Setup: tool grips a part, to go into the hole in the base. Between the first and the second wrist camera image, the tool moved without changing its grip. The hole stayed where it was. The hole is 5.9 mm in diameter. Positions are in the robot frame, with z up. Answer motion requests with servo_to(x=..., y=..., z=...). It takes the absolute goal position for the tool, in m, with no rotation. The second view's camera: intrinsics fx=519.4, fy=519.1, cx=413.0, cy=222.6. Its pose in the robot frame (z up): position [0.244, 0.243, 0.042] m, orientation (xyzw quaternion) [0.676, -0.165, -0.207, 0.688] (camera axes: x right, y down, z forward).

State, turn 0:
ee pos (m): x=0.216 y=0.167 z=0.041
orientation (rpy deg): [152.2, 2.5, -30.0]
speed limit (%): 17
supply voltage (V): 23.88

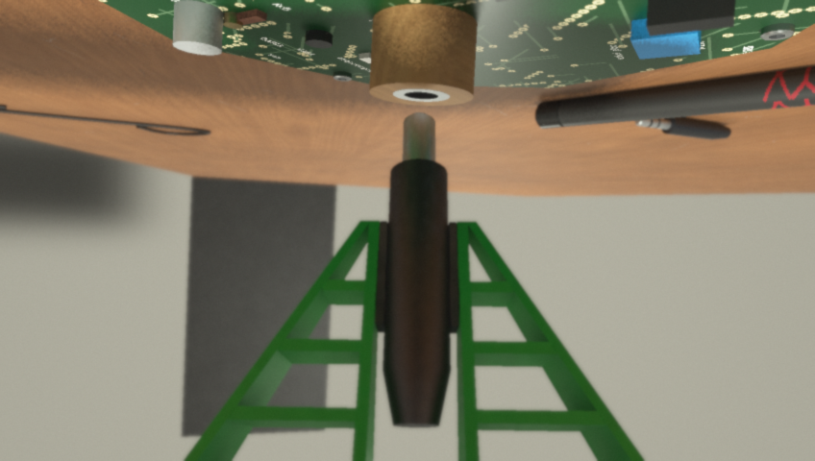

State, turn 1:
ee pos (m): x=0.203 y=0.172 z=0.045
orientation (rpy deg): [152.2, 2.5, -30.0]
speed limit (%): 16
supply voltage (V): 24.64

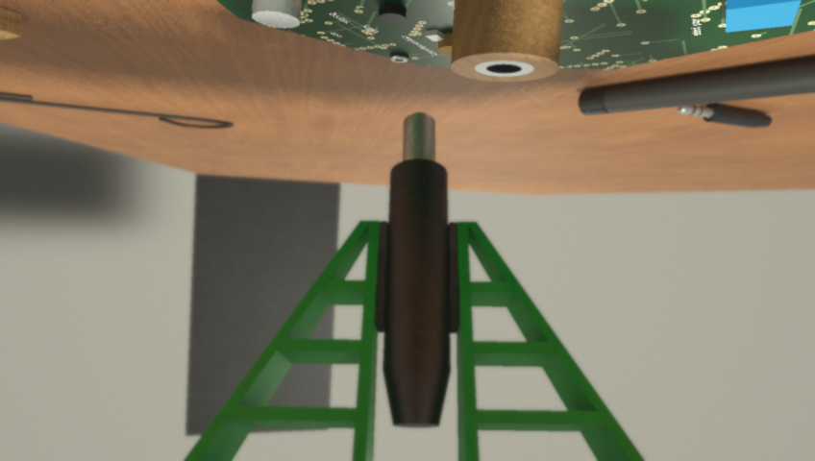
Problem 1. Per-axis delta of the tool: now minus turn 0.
x=-0.013 y=0.005 z=0.004
